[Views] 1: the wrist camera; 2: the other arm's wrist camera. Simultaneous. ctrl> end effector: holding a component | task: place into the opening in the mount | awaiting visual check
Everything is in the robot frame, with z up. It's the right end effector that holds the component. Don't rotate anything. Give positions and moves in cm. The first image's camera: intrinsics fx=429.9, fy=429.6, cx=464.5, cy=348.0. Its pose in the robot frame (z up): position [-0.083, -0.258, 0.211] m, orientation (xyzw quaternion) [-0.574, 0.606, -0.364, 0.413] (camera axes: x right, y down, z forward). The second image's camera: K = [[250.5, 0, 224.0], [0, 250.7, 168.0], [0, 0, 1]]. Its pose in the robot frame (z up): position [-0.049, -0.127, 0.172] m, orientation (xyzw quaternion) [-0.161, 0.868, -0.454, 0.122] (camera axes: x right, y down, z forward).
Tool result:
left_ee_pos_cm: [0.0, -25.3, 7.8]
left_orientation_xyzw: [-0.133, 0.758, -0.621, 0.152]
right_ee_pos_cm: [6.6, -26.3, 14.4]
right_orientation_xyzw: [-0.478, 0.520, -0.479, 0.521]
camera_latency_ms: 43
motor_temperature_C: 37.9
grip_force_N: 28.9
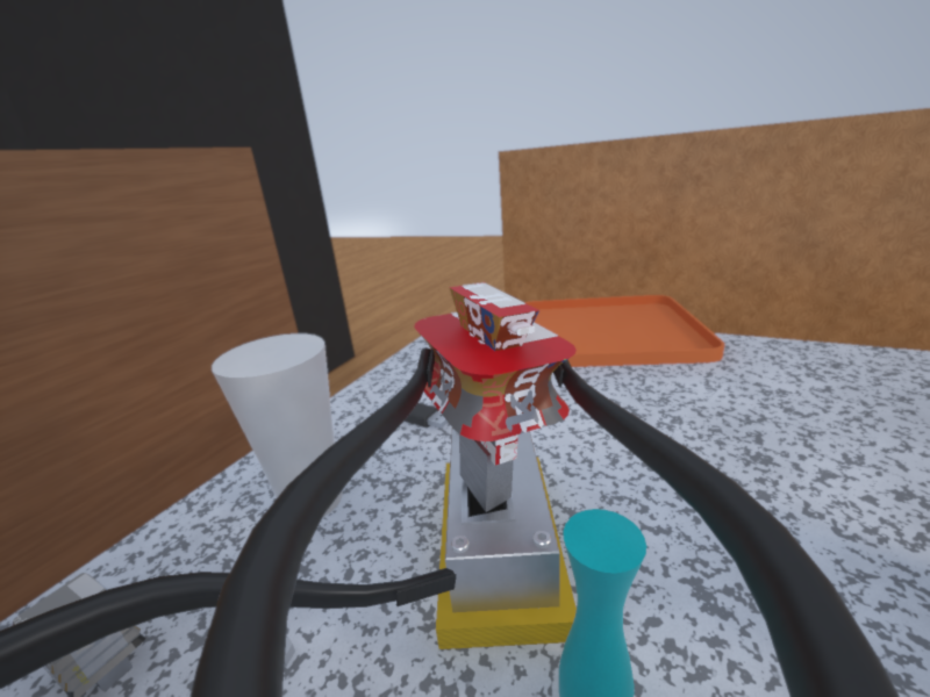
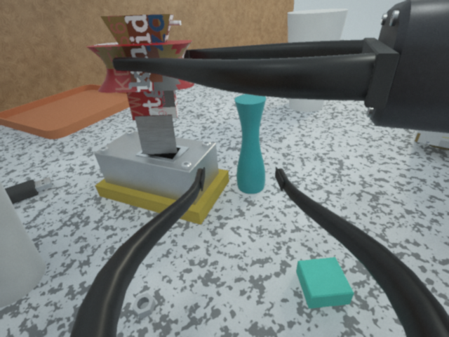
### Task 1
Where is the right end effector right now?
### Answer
[6.6, -26.3, 14.4]
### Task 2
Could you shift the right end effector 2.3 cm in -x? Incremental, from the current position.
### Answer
[-2.3, 0.0, 0.0]
